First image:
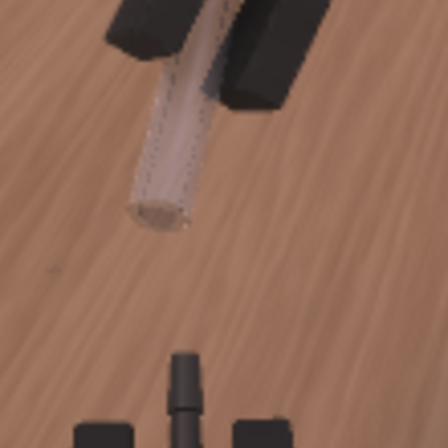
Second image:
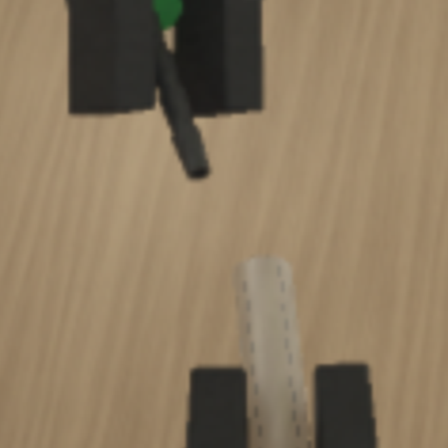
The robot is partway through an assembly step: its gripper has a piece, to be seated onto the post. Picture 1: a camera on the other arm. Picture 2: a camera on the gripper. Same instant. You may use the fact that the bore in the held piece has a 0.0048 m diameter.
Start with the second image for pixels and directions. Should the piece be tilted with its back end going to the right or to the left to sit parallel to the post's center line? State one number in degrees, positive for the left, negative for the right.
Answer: -12.8
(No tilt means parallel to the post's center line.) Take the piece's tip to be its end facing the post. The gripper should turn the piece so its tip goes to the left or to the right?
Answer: So the tip goes to the left.
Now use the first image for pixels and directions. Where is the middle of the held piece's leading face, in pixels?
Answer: (158, 217)
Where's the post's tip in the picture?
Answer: (185, 355)
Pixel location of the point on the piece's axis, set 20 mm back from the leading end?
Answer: (189, 85)
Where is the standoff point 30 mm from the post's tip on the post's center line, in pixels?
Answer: (183, 130)
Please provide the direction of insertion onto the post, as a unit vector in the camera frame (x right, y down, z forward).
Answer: [-0.01, 0.84, -0.54]
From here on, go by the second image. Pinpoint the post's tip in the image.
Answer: (199, 174)
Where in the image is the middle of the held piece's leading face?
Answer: (262, 268)
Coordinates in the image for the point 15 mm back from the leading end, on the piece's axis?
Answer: (272, 370)
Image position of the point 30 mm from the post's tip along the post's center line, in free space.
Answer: (265, 361)
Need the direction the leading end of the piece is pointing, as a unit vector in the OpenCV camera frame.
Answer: [-0.06, -0.77, 0.64]
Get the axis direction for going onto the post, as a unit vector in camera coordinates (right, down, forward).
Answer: [-0.29, -0.73, 0.62]
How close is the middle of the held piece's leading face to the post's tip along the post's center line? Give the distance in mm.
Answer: 17 mm
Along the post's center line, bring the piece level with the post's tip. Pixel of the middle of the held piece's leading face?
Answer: (224, 165)
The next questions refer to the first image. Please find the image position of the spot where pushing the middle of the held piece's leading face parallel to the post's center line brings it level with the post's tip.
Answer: (158, 350)
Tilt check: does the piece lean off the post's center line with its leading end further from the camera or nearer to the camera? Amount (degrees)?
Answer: 5.9° nearer
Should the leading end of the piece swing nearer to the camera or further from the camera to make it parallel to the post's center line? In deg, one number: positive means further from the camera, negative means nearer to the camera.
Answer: 5.9
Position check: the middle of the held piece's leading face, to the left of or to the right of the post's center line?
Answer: left
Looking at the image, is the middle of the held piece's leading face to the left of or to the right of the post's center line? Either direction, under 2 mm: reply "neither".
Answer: left
